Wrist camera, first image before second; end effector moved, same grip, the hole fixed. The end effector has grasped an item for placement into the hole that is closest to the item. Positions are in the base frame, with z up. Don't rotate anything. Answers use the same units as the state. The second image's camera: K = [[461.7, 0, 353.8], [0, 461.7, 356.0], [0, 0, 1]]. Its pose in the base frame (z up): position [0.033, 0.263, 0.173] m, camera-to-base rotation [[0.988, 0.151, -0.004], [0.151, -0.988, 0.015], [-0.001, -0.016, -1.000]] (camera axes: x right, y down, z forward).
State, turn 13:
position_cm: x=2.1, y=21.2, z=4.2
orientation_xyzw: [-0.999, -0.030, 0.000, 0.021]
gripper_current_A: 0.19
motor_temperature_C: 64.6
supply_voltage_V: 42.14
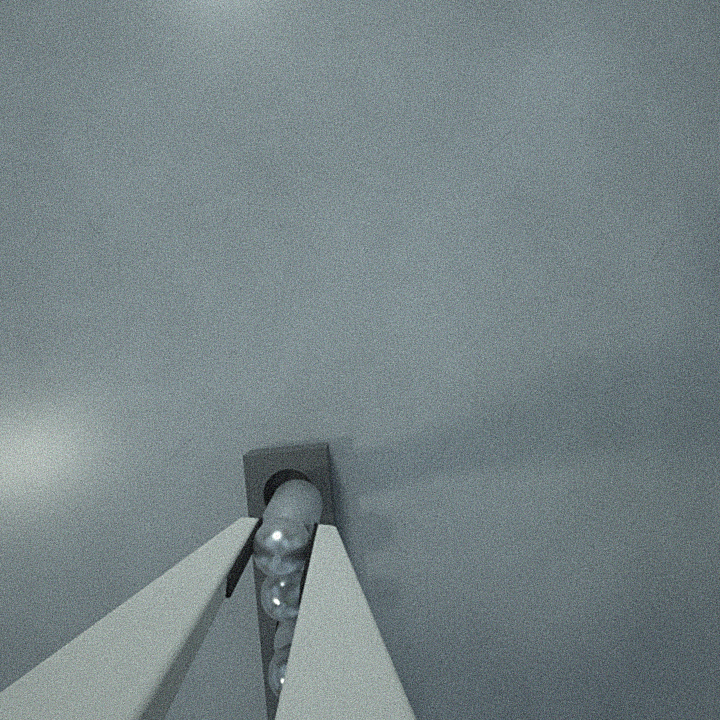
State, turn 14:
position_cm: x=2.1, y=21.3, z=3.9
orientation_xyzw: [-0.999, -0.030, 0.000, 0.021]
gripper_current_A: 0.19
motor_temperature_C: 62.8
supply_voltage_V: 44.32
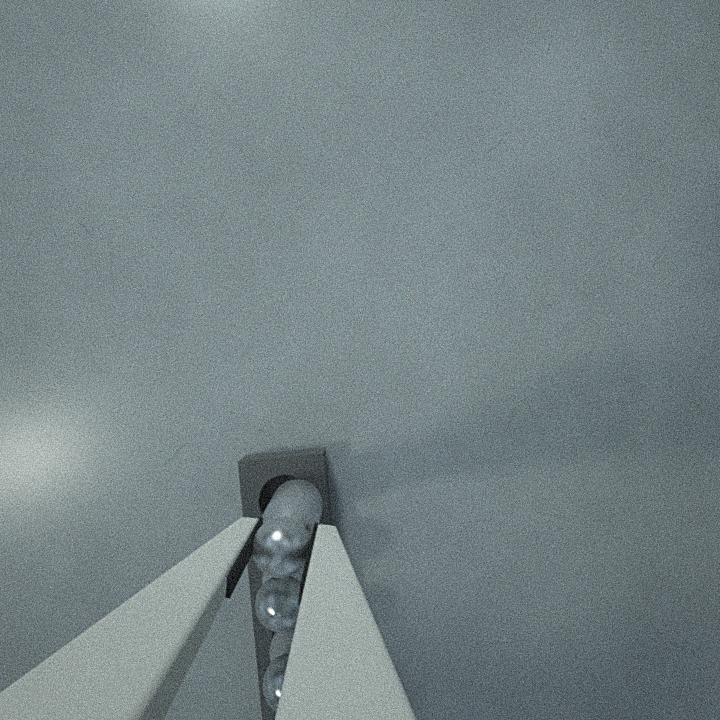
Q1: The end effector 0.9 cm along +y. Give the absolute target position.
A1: x=2.1, y=22.2, z=3.9
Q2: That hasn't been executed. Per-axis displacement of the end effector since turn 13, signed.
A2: x=0.0, y=0.1, z=-0.3
